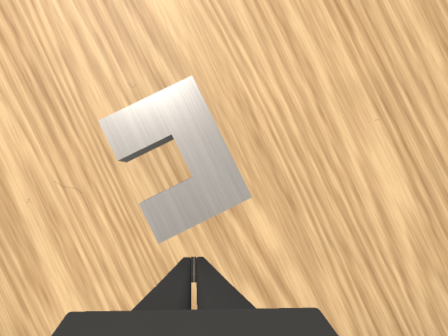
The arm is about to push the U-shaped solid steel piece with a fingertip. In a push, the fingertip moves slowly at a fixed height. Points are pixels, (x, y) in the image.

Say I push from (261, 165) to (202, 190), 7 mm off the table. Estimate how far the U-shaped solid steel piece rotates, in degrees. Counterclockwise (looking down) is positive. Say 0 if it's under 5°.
-30
